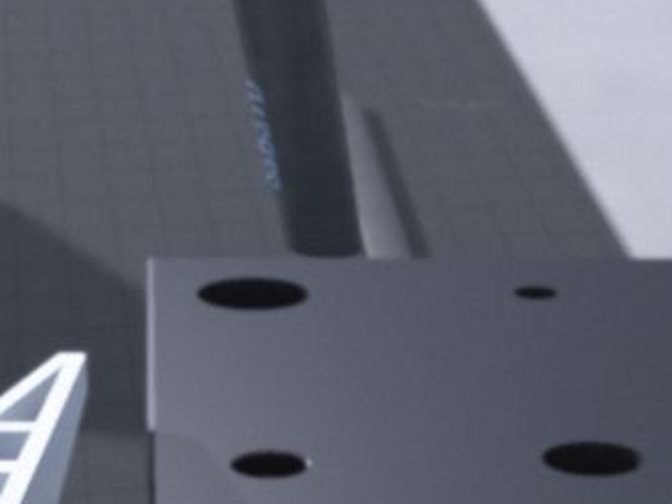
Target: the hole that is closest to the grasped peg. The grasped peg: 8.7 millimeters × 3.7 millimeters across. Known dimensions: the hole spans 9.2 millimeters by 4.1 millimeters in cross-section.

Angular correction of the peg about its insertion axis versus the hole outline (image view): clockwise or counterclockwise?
counterclockwise
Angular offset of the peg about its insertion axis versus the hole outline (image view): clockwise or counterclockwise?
clockwise
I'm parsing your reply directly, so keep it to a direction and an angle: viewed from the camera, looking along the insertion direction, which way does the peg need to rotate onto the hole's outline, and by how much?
counterclockwise 22°
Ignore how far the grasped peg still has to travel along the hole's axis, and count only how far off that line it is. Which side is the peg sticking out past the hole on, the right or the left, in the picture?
right
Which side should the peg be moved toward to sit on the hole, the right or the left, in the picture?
left
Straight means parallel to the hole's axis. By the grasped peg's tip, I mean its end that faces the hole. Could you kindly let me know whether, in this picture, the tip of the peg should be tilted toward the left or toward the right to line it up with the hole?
The tip should be tilted toward the left.
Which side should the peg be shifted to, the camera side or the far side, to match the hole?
The camera side, 0.8 mm.
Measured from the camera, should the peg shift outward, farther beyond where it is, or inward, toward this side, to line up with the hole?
Inward
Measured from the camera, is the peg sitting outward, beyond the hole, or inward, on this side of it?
Outward
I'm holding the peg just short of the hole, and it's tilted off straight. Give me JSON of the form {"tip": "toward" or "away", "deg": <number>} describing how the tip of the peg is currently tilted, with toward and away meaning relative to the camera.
{"tip": "away", "deg": 4}
